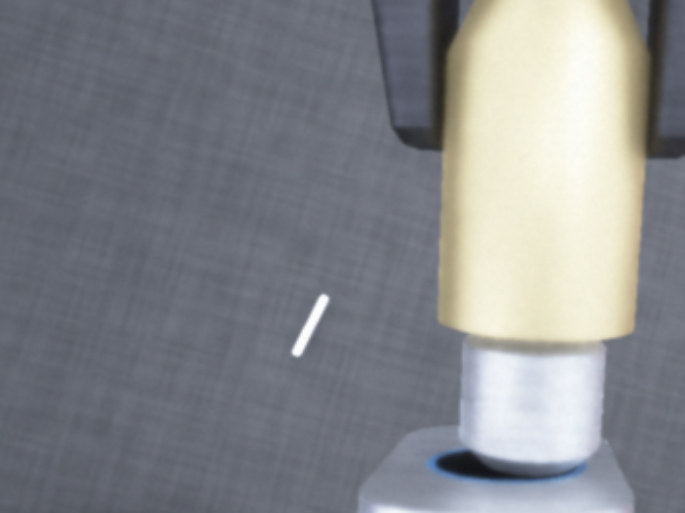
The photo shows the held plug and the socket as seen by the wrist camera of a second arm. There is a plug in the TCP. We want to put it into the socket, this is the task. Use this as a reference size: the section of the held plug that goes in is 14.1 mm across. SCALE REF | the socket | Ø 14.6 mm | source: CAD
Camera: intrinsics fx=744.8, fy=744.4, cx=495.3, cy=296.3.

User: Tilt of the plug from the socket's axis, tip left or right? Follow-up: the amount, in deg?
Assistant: left, 1.7°
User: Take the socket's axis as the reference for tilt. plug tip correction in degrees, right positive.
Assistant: 1.7
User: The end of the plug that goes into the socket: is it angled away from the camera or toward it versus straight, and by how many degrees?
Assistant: Away from the camera, 6.8°
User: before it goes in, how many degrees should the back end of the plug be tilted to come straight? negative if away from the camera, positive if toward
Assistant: -6.8°
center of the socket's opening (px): (506, 463)
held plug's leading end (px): (528, 457)
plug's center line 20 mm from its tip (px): (538, 261)
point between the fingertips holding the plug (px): (543, 151)
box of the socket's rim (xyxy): [434, 448, 577, 481]
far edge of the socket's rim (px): (507, 448)
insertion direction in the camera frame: [-0.02, 1.00, 0.01]
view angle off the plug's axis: 70.7°
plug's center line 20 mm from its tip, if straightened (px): (532, 261)
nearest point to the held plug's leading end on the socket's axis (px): (506, 456)
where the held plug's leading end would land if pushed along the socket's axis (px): (528, 465)
